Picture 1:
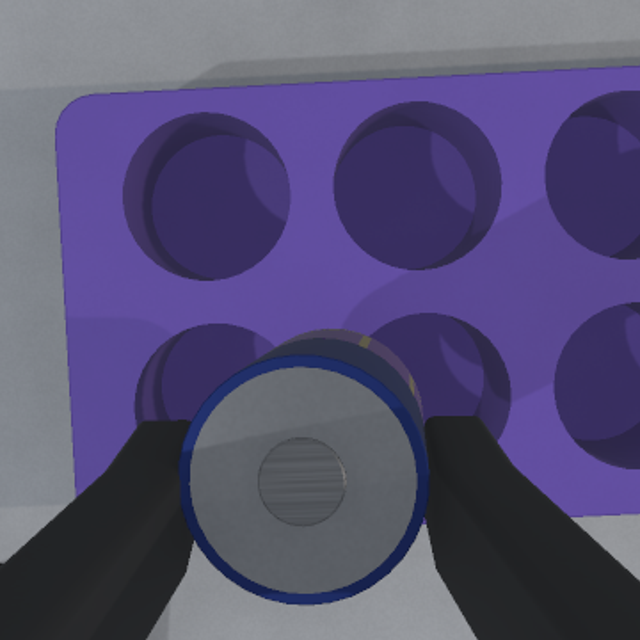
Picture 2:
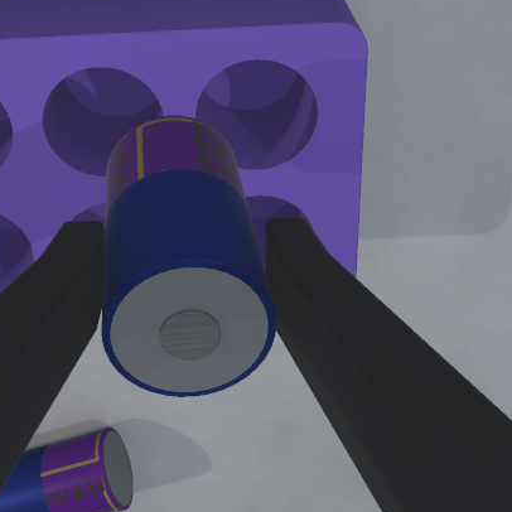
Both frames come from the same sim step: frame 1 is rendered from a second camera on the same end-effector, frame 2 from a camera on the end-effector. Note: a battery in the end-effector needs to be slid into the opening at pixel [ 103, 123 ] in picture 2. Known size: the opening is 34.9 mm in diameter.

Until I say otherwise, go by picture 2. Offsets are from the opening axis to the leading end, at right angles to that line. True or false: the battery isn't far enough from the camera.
True
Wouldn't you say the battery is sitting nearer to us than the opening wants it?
Yes
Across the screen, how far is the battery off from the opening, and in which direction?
19.8 mm to the right
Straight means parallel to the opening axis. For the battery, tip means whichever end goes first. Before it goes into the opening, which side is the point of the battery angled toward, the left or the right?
It's angled toward the left.
